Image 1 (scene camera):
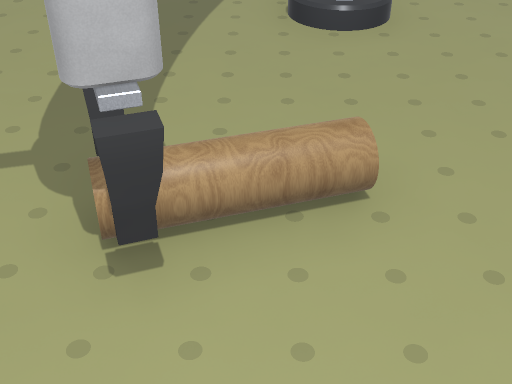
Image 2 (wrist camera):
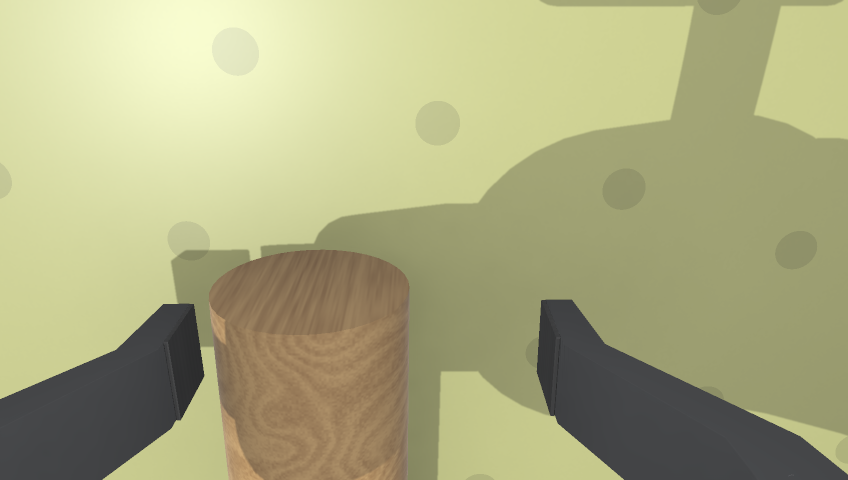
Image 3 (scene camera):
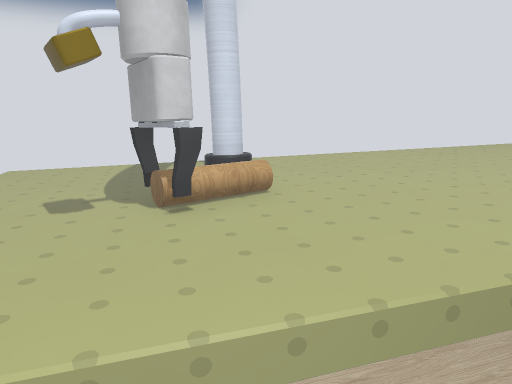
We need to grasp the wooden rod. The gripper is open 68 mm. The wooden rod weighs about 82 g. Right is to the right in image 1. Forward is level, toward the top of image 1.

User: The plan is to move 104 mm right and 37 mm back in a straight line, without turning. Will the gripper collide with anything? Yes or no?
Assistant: Yes
